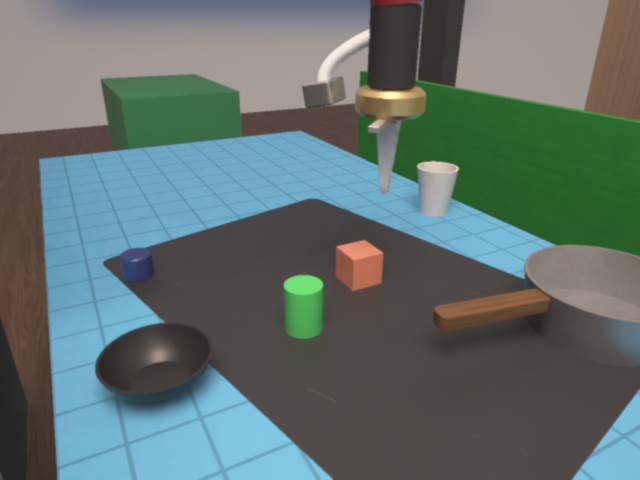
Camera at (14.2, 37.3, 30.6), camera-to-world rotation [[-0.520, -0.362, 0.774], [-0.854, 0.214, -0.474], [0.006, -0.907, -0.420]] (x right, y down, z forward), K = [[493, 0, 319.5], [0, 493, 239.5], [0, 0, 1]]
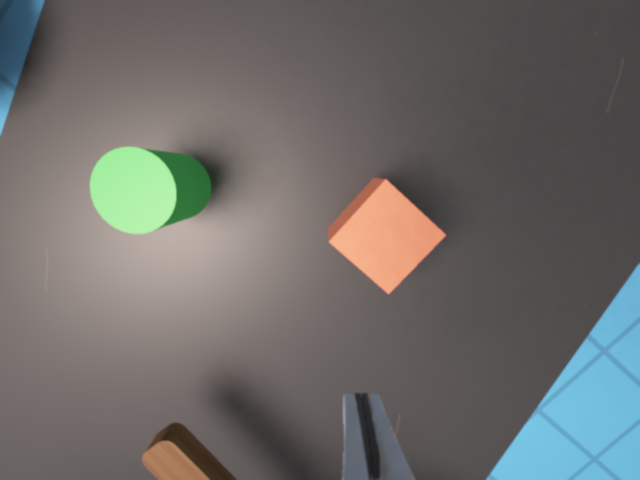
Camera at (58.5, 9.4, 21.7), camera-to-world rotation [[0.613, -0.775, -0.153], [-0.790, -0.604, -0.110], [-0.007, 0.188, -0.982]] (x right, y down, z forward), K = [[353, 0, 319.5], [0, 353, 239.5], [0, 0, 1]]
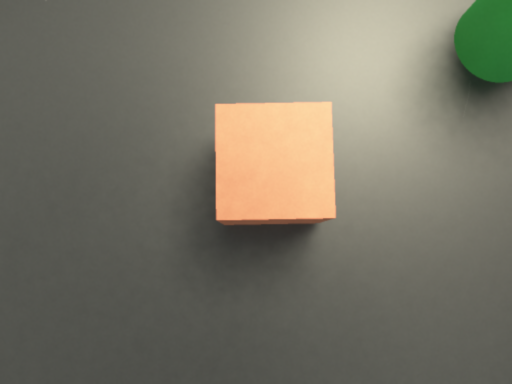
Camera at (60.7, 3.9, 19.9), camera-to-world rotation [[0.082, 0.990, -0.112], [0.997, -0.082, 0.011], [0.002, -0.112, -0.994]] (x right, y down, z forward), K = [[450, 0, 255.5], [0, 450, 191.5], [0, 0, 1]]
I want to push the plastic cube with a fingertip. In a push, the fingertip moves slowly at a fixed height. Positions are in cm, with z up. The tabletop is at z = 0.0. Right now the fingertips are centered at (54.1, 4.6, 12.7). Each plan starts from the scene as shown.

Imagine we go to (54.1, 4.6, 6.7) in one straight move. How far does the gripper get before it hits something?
All the way

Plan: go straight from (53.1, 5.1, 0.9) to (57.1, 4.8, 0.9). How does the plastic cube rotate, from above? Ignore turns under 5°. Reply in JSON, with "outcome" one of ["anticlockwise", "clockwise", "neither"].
{"outcome": "neither"}

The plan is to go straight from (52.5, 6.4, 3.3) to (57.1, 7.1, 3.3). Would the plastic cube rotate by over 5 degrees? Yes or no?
Yes

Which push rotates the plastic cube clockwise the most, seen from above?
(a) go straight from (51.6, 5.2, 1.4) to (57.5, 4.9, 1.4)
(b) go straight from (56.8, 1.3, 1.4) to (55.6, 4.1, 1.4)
(b)

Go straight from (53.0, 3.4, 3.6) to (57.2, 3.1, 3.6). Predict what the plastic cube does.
It slides, and turns counterclockwise by about 30° (seen from above).

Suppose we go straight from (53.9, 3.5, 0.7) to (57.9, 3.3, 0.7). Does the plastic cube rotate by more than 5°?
Yes

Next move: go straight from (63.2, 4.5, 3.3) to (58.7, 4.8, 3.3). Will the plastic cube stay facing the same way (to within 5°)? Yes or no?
Yes

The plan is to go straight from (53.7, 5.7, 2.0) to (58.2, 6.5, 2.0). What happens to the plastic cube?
It slides, and turns clockwise by about 45° (seen from above).

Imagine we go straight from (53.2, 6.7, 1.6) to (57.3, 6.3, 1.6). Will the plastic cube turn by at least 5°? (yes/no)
yes

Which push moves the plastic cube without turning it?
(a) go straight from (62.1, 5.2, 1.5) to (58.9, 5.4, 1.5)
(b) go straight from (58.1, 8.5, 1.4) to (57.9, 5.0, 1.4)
(b)

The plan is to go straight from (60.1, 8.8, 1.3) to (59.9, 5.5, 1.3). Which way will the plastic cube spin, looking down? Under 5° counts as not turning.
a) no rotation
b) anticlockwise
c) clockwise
c
